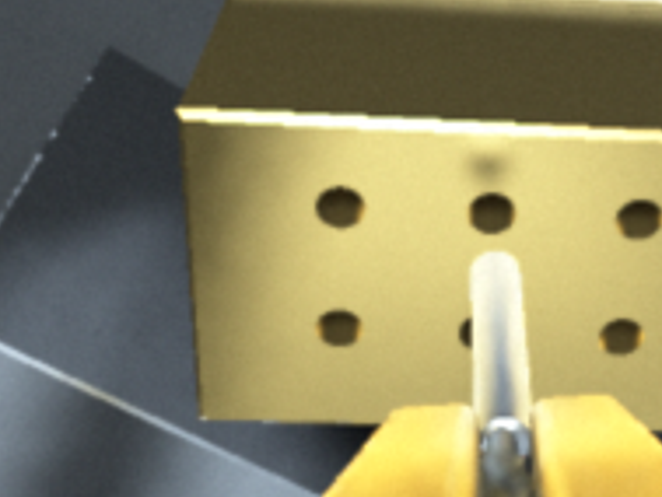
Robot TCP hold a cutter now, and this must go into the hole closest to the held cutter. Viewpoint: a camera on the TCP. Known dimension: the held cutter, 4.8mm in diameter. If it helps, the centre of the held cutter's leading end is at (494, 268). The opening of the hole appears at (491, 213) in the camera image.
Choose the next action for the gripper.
It's lined up and straight, so push it straight in.
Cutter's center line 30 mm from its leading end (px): (508, 489)
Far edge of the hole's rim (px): (492, 234)
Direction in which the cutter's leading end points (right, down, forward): [-0.06, -0.49, 0.87]
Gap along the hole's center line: 10.3 mm
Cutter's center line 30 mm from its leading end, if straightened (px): (508, 488)
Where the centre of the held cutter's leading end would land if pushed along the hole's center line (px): (491, 213)
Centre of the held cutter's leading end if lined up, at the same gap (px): (494, 268)
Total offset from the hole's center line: 0.0 mm
